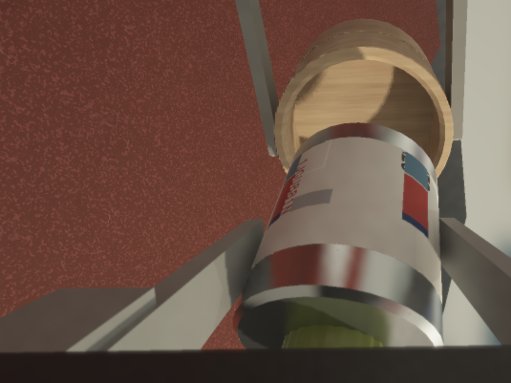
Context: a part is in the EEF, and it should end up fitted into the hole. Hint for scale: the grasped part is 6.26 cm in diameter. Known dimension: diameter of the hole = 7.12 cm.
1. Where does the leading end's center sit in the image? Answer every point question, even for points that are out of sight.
(363, 184)
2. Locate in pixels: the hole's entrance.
(363, 142)
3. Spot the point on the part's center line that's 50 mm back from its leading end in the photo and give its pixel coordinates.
(347, 280)
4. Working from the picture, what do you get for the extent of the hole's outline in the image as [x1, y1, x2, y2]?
[285, 61, 440, 206]
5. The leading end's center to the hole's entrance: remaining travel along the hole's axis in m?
0.0225 m
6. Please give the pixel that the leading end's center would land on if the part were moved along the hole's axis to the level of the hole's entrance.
(363, 159)
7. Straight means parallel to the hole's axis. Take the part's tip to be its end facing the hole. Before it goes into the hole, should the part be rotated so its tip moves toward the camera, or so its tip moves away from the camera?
It should be rotated so its tip moves away from the camera.
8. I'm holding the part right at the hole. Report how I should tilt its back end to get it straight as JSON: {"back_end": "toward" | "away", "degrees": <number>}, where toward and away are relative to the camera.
{"back_end": "toward", "degrees": 10}
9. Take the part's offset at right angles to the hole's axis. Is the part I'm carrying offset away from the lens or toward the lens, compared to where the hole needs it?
It's offset away from the lens.
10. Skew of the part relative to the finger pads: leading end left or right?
Right
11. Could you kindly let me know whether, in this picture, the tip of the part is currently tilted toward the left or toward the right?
The tip is tilted toward the right.
